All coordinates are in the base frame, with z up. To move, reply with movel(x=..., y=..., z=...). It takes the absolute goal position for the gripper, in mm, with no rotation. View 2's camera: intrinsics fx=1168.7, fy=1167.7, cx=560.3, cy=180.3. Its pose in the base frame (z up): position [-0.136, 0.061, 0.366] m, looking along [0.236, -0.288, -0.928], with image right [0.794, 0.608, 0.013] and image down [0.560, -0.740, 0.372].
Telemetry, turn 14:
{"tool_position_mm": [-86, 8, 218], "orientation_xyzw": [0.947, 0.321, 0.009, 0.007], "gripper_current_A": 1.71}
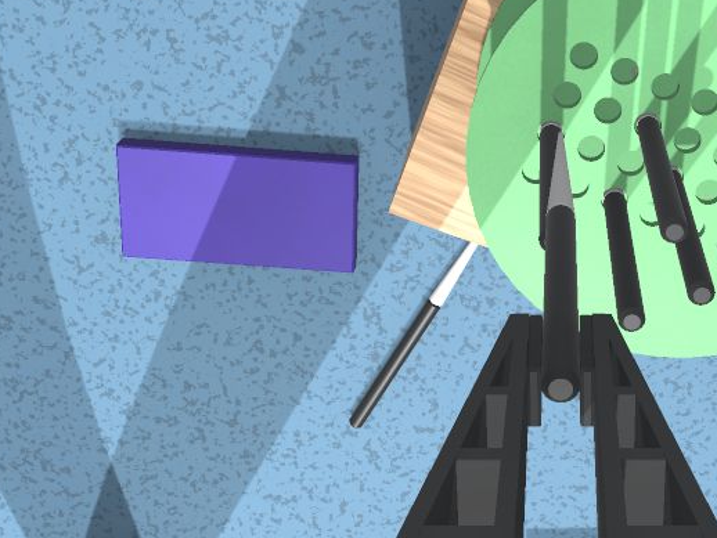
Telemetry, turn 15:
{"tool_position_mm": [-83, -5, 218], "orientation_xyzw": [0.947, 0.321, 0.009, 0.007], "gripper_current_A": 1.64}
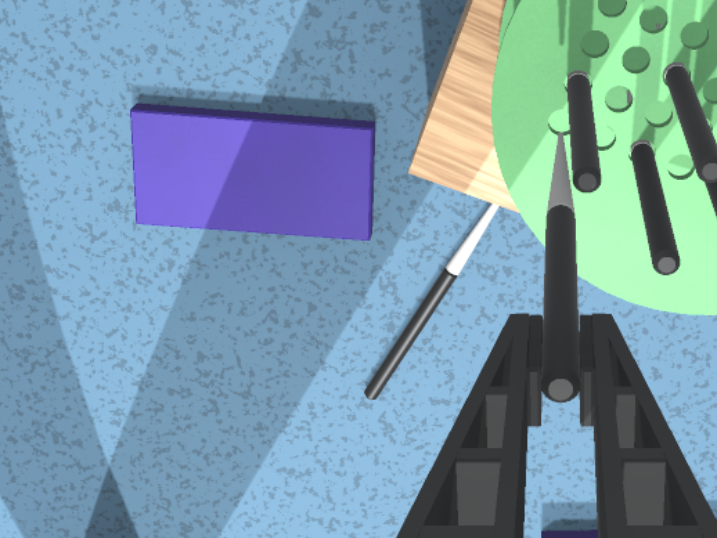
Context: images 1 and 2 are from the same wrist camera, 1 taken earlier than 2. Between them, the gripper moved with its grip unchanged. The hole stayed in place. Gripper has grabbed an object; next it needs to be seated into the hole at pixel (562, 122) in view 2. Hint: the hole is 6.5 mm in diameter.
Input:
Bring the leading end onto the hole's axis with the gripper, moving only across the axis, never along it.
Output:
movel(x=-81, y=-7, z=218)

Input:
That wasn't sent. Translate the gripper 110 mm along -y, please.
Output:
movel(x=-83, y=-115, z=218)

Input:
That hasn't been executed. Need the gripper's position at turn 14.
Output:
[-86, 8, 218]
